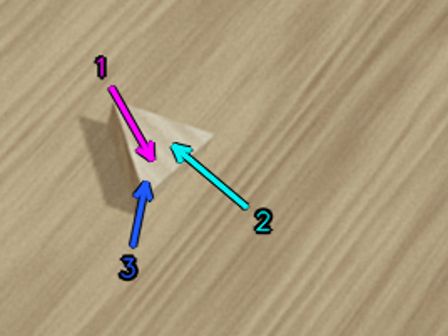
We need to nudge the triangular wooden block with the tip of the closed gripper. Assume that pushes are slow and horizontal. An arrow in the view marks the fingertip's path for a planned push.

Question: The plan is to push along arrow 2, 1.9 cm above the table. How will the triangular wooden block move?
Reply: It slides, and turns counterclockwise by about 25° (seen from above).
